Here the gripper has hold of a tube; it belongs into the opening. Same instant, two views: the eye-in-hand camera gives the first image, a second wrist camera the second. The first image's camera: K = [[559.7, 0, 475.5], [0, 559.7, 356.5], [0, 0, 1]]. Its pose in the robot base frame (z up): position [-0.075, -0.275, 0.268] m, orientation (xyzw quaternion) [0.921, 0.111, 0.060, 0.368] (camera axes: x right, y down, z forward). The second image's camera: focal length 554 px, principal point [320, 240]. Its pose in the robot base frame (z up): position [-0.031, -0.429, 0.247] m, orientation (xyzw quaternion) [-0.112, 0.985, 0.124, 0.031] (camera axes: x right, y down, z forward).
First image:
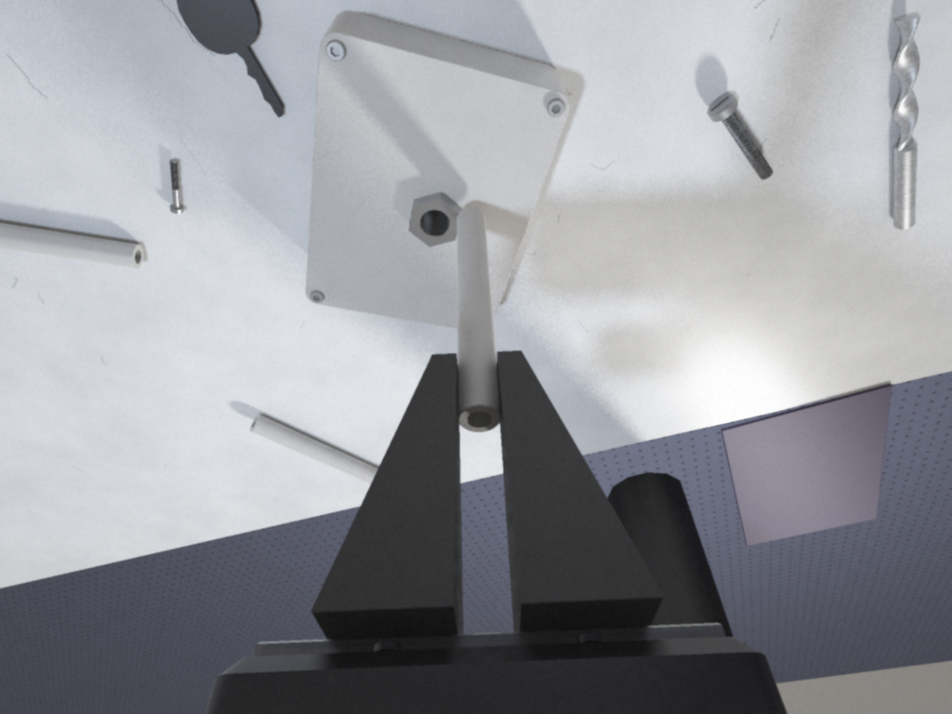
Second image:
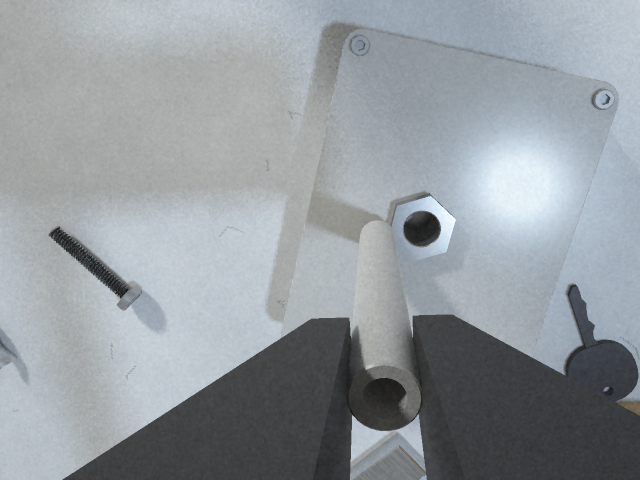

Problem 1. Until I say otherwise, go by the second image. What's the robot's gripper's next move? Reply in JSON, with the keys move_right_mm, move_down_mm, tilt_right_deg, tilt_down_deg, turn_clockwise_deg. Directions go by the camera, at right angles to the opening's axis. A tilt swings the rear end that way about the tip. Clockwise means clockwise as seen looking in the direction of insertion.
{"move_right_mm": 14.8, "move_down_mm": -2.8, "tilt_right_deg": 0, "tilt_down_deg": 0, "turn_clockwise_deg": 0}
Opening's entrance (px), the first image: [434, 223]
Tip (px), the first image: [471, 219]
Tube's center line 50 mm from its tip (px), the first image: [474, 294]
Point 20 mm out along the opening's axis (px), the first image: [433, 250]
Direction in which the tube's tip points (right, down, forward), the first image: [-0.03, -0.69, 0.72]
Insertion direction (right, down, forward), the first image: [-0.03, -0.69, 0.72]
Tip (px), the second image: [377, 237]
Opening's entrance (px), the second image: [421, 229]
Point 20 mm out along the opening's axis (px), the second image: [427, 243]
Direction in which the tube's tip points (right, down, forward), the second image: [0.09, -0.24, 0.97]
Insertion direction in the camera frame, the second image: [0.09, -0.24, 0.97]
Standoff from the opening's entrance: 1.3 mm
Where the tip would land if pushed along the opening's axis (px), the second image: [377, 236]
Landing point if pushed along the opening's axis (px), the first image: [471, 218]
